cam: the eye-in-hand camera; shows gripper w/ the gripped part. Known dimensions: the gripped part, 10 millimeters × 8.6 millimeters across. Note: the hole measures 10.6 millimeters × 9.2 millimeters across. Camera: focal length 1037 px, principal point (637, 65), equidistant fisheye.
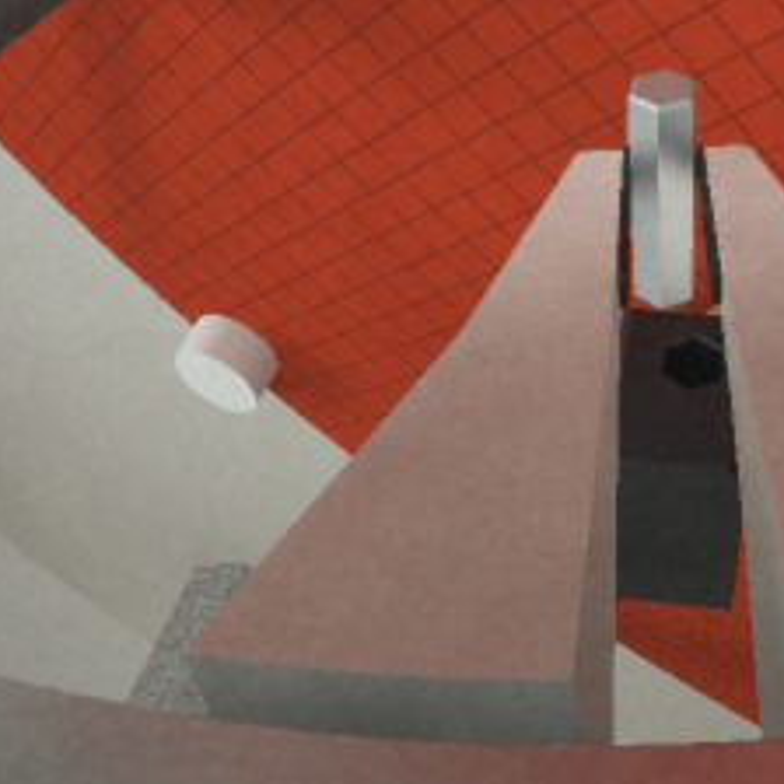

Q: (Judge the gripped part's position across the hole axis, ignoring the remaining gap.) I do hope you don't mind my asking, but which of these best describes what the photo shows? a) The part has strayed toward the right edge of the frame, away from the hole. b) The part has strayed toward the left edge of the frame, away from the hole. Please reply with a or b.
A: b

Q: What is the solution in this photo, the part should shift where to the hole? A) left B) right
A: B

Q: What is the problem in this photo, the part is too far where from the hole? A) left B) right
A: A

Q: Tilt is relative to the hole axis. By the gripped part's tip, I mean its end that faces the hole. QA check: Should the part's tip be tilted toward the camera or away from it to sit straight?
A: The tip should be tilted 3° away from the camera.

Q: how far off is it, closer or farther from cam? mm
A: farther, 5.5 mm

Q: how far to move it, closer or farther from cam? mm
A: closer, 5.5 mm

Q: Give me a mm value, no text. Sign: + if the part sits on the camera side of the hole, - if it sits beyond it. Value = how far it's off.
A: -5.5
